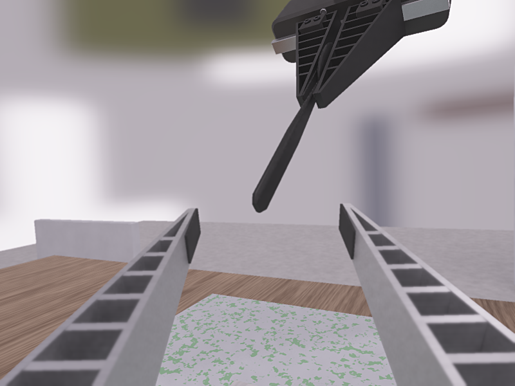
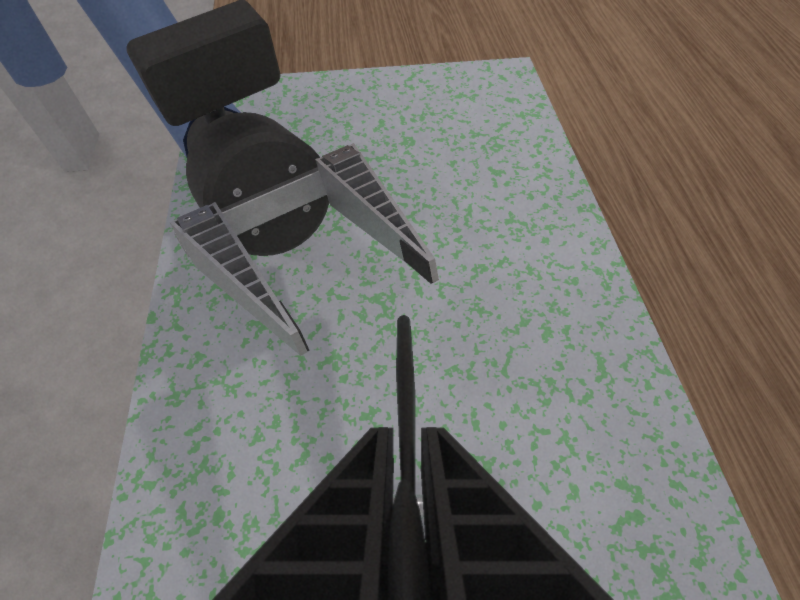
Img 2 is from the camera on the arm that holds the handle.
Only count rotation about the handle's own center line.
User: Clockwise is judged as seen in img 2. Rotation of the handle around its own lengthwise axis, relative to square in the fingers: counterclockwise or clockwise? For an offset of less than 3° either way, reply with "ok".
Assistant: counterclockwise
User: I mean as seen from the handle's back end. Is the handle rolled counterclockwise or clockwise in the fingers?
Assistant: counterclockwise
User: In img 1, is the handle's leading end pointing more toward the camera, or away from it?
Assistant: toward
